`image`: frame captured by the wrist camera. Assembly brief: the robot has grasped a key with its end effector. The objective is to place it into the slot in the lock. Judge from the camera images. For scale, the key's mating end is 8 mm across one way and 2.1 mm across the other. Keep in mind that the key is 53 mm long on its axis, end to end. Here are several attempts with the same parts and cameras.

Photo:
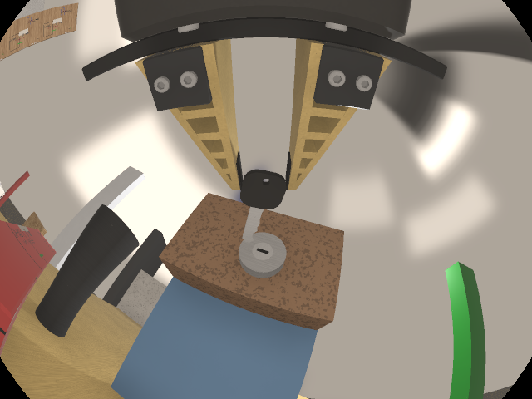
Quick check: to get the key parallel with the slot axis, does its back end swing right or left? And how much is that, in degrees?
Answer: Left, 11°
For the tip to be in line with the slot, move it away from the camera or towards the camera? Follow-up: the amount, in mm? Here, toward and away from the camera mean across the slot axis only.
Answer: Towards, 4.1 mm
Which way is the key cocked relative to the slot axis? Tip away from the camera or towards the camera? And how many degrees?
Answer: Towards, 3°
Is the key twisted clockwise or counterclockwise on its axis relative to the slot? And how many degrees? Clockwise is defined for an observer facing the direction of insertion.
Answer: Counterclockwise, 19°
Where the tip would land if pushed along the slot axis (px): (247, 245)

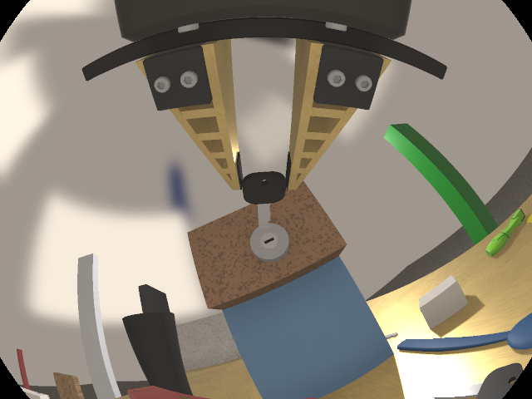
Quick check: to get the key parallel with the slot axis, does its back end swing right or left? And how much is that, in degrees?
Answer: Left, 9°
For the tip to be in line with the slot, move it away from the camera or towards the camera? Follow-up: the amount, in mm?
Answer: 0.0 mm
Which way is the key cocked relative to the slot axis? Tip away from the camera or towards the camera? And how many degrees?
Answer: 0°
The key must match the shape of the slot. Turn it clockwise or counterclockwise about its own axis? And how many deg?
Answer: Counterclockwise, 18°
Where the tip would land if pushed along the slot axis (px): (269, 240)
